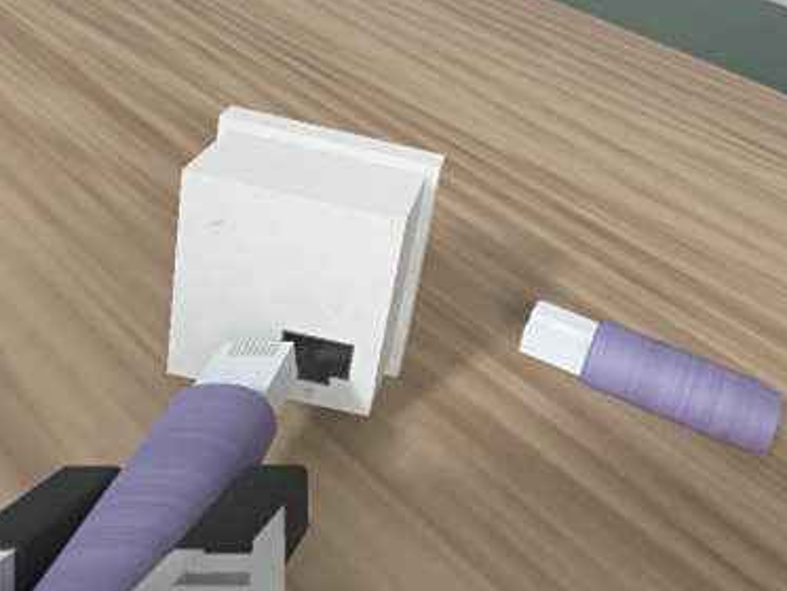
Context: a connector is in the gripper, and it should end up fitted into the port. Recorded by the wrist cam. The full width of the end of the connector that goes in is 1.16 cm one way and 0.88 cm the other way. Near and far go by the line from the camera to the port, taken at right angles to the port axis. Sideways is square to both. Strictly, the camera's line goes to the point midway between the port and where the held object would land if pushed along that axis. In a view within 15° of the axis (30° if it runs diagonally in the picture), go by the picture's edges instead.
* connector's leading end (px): [261, 358]
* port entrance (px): [316, 355]
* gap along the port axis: 9 mm
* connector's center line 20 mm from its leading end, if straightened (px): [207, 448]
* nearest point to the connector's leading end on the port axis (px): [299, 387]
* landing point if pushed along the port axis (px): [280, 327]

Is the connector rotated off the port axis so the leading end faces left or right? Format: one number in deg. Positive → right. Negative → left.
0

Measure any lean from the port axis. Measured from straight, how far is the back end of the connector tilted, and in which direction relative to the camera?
4°, toward the camera

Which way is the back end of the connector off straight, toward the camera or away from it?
Toward the camera, by 4°.

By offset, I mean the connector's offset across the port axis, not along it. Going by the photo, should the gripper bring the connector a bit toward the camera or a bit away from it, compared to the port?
A bit away from the camera, 2 mm.

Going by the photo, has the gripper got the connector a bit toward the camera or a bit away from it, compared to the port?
A bit toward the camera, 2 mm.

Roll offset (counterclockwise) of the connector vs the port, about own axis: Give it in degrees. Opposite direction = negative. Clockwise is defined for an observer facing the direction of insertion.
14
